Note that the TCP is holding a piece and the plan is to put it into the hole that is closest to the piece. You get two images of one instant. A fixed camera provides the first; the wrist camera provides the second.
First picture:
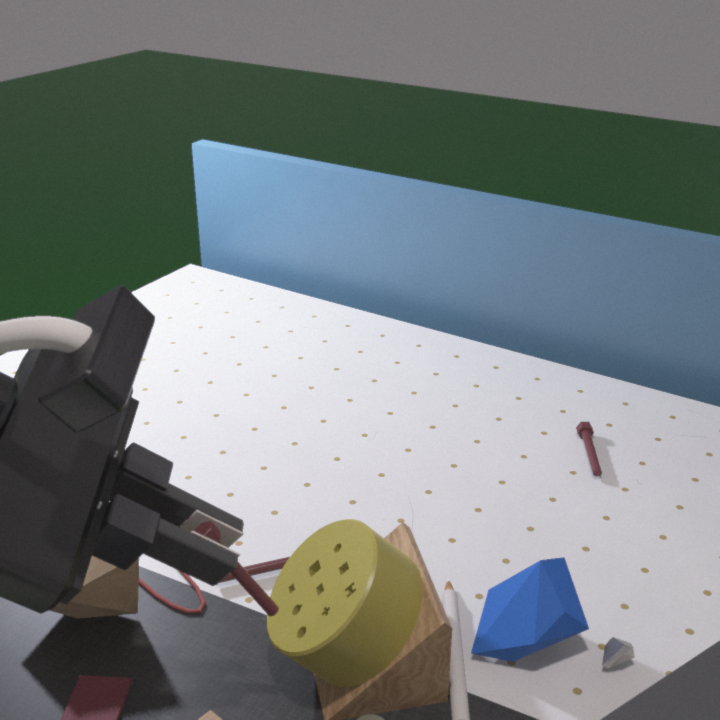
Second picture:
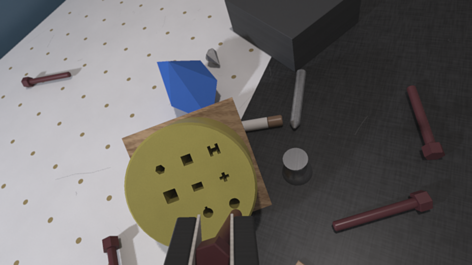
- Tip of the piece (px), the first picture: x=274, y=612
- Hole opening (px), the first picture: x=301, y=632
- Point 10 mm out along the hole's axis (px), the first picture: x=289, y=624
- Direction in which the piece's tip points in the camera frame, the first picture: [0.52, 0.74, 0.43]
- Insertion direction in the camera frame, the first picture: [0.66, 0.58, 0.47]
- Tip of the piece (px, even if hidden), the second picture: x=236, y=214
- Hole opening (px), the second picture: x=234, y=203
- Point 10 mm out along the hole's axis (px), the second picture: x=234, y=209
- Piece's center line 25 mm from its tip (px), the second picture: x=229, y=227
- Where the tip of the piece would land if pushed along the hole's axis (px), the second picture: x=235, y=199
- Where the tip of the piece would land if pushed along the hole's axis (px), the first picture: x=304, y=632
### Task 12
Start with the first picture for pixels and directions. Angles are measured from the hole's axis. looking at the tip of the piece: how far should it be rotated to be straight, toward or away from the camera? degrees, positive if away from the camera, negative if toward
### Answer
-2°
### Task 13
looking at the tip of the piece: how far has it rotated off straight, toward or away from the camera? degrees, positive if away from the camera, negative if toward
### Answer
+2°
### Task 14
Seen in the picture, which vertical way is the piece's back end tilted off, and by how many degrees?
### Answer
Up, 12°
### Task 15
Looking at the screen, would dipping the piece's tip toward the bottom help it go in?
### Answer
No
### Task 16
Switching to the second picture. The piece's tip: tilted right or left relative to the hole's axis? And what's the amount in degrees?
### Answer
8 deg right
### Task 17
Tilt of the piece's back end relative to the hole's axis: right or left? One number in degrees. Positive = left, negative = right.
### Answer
8
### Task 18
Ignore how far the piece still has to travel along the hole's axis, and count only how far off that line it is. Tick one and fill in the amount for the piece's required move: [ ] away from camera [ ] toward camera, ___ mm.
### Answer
Away from camera, 2.5 mm
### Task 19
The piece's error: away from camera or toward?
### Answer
Toward the camera.
